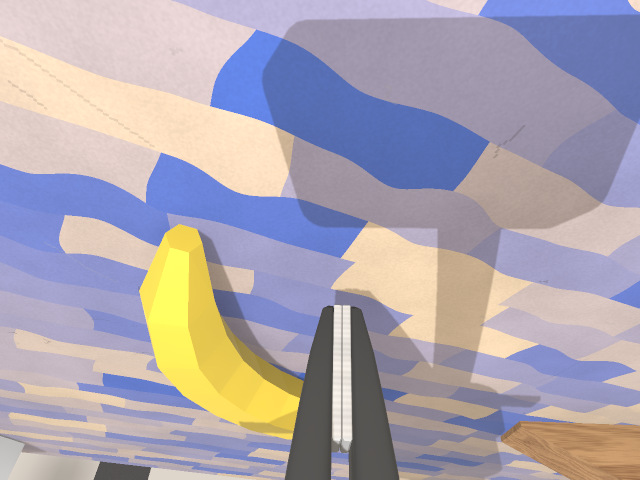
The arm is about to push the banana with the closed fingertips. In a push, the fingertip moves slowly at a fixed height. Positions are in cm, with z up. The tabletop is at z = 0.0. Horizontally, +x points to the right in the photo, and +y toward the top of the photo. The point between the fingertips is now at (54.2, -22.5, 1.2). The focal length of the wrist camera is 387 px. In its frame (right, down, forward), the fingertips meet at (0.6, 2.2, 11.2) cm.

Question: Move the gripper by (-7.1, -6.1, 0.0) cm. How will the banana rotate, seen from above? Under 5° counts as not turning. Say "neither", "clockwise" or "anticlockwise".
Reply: anticlockwise

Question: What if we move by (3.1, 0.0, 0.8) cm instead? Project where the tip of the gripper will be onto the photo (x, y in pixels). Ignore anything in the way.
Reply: (452, 343)

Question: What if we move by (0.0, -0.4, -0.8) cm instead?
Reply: (340, 298)
